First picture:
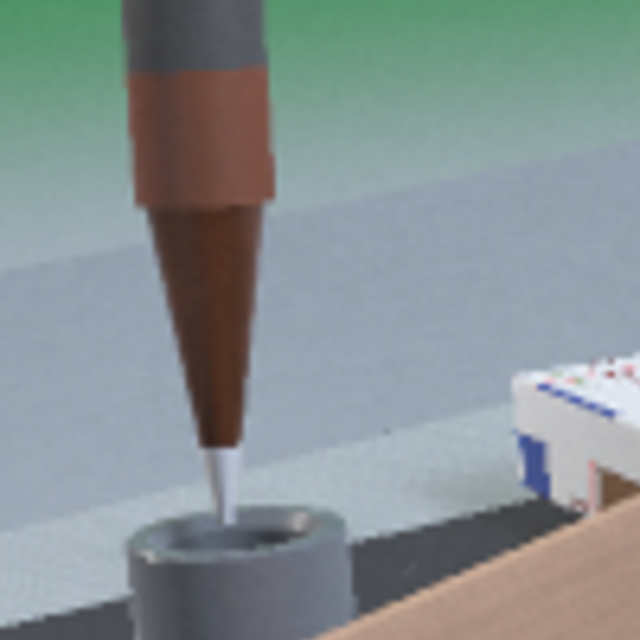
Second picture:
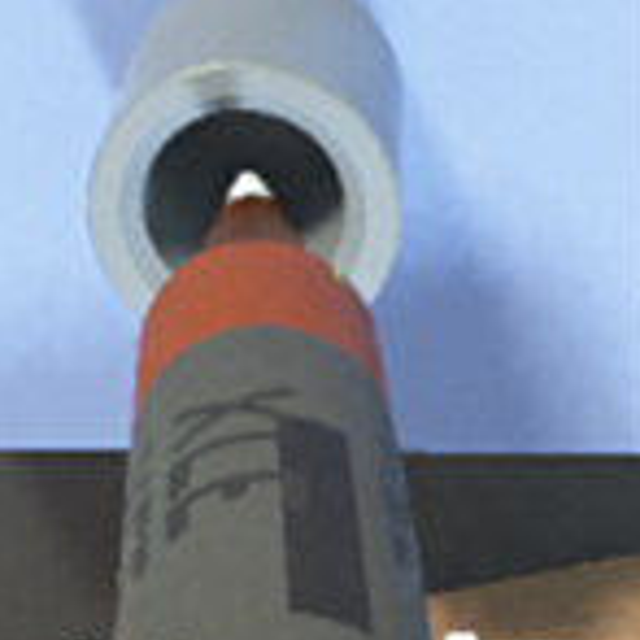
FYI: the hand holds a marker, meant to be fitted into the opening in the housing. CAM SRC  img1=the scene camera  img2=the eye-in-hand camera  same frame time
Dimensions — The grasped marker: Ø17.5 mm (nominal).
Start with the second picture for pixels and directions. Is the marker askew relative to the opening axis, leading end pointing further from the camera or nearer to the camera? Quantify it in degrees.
4° further
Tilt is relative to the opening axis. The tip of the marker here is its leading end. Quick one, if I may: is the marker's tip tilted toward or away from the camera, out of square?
Away
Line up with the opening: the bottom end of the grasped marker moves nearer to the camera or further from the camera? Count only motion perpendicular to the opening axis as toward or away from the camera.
Further
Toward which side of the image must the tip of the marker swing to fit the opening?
Right
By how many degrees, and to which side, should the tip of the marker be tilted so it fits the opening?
4° to the right
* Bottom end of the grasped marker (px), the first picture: (225, 525)
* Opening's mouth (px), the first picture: (235, 530)
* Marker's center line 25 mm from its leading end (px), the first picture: (213, 325)
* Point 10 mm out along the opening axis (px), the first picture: (227, 452)
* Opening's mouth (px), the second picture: (241, 213)
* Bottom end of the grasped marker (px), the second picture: (249, 184)
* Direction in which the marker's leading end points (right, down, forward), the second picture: [0.02, -0.16, 0.99]
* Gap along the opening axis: 0.2 mm
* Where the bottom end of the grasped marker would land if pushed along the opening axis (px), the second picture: (249, 183)
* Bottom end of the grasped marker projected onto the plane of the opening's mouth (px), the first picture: (225, 526)
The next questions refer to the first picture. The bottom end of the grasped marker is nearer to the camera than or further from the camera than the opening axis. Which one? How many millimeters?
2.7 mm further
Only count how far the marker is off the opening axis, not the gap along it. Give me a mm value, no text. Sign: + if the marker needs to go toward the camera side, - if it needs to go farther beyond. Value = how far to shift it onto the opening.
2.7
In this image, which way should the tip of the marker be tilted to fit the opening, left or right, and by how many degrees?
Right, 2 degrees
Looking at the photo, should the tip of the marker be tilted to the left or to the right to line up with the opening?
To the right.
